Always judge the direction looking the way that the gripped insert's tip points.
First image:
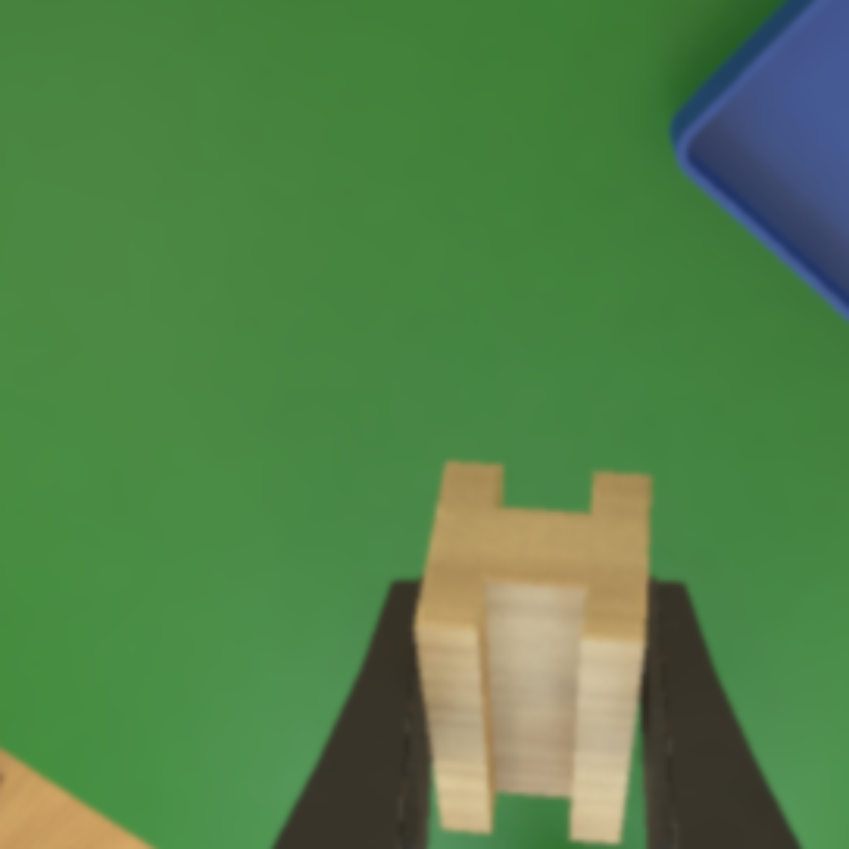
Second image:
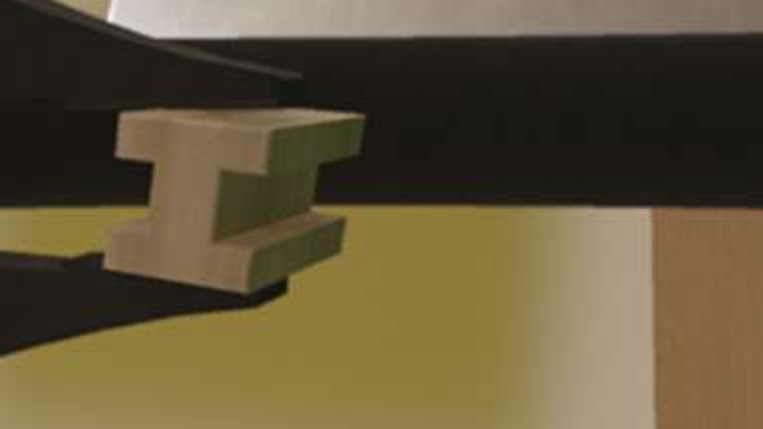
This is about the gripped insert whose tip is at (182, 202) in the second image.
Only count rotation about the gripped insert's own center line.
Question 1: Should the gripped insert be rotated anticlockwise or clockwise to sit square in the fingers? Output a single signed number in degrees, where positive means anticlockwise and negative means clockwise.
-5
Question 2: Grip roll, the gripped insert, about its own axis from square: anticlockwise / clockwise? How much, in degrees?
anticlockwise, 5 degrees
